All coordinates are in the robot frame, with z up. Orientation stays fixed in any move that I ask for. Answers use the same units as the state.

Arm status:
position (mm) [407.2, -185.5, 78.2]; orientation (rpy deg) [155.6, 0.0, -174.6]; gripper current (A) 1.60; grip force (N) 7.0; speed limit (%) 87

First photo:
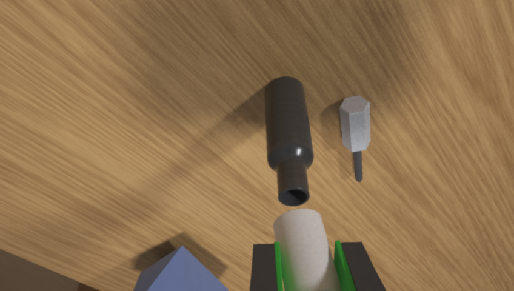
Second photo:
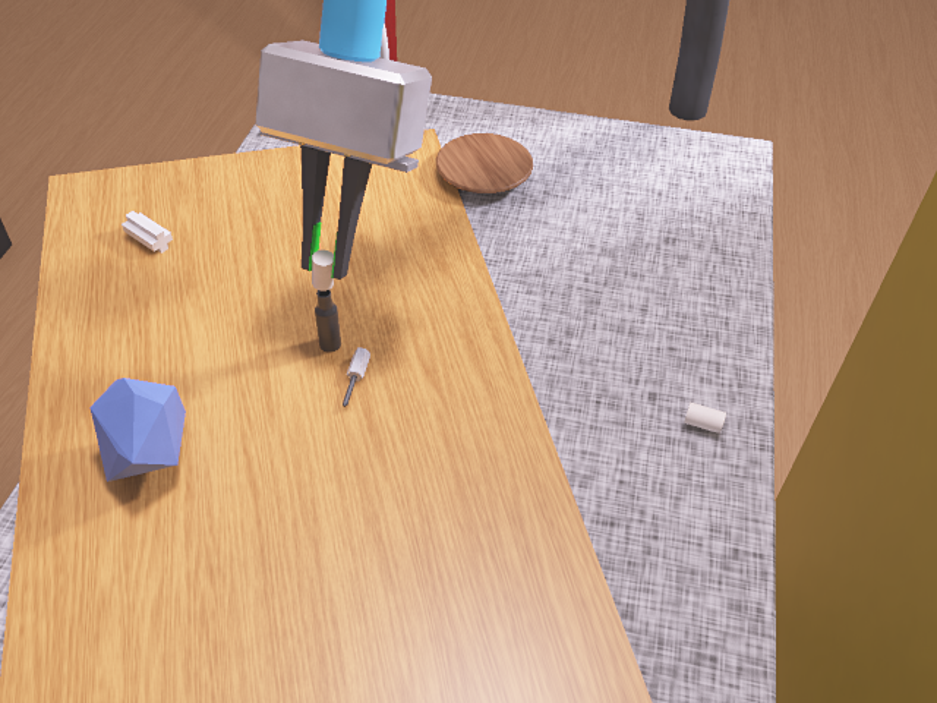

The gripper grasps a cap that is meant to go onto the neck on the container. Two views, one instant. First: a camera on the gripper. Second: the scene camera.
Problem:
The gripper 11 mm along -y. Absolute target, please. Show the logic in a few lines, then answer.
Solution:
Now at [407.2, -185.5, 78.2]
Move by [0.0, -11.0, 0.0]
x: 407.2 + 0.0 = 407.2
y: -185.5 - 11.0 = -196.5
z: 78.2 + 0.0 = 78.2
=> [407.2, -196.5, 78.2]
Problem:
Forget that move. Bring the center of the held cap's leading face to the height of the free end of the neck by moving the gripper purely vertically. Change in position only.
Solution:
[0.0, 0.0, -9.9]
